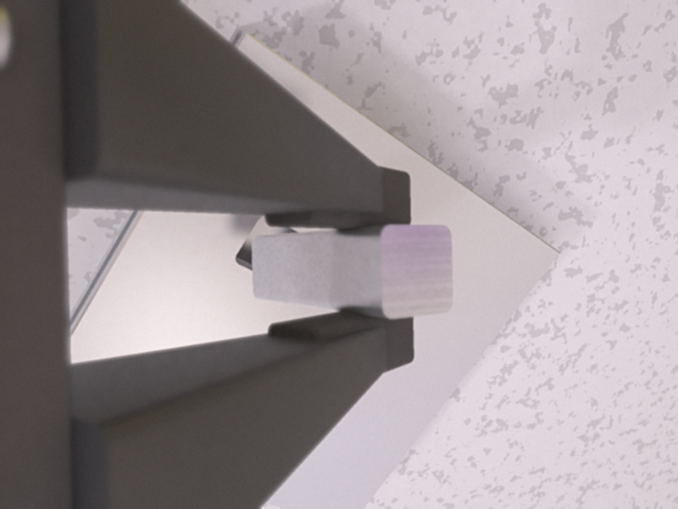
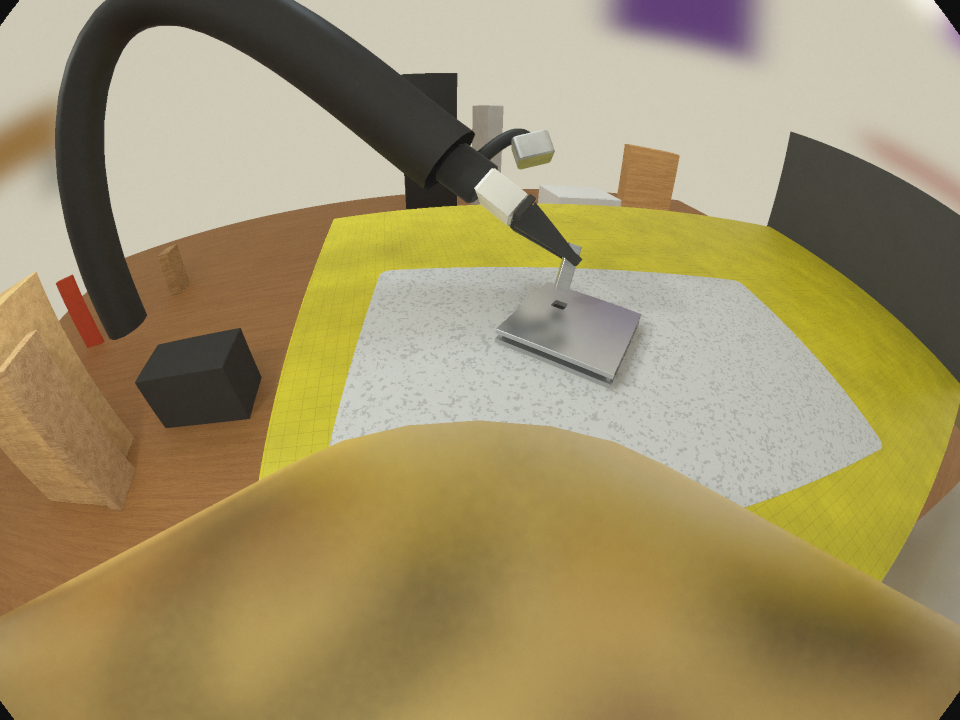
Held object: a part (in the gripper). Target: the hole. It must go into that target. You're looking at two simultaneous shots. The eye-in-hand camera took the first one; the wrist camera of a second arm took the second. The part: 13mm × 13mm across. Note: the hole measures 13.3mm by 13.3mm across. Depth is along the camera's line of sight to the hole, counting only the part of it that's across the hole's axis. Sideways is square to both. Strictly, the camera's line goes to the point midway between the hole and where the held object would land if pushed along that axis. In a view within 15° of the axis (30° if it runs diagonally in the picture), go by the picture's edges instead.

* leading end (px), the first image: (281, 266)
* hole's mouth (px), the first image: (271, 249)
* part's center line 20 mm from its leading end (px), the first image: (331, 268)
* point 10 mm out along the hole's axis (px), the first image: (281, 268)
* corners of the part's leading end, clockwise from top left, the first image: (251, 235), (308, 235), (309, 296), (253, 300)
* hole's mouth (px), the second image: (559, 304)
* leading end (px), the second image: (560, 290)
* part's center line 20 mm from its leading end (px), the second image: (566, 269)
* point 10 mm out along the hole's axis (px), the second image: (561, 295)
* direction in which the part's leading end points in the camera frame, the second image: [-0.27, 0.92, 0.28]
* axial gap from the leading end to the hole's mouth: 13.9 mm
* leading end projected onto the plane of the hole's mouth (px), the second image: (558, 303)
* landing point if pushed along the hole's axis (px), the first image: (268, 240)
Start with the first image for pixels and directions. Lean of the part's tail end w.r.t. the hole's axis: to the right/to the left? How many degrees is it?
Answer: right, 23°
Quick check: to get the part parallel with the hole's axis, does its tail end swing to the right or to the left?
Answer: left
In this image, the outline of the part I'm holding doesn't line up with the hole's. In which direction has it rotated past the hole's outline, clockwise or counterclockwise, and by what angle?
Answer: Counterclockwise, 26°.
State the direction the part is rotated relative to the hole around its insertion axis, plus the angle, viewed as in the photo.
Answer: counterclockwise, 26°
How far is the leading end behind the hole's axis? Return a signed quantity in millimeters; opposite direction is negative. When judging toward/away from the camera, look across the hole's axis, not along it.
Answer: -2.5
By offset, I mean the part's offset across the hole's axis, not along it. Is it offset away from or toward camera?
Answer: Toward
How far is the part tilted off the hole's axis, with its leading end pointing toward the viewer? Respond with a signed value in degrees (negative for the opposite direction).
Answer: -16
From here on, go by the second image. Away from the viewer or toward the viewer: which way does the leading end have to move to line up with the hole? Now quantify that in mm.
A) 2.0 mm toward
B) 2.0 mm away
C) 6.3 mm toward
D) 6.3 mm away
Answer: A
